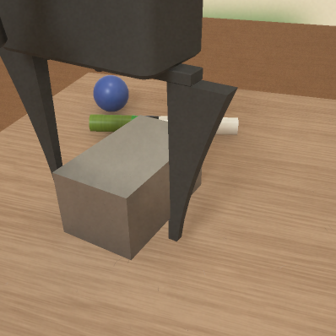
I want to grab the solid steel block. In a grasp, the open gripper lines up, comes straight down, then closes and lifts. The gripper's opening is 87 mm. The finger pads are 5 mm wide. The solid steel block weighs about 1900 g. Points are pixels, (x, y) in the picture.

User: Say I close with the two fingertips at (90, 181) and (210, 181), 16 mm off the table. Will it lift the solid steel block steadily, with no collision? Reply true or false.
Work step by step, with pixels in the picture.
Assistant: Way in: clear.
The fingers overlap it by 31 mm from their tips.
Width at the pads: 65 mm
Once gripped, the pads press on it about 30° from head-on.
Weight: about 1900 g
Center of mass: (136, 179), 9 mm horizontally from the middle of where it's gripped
That's more twist than the pads can resist.
Answer: false
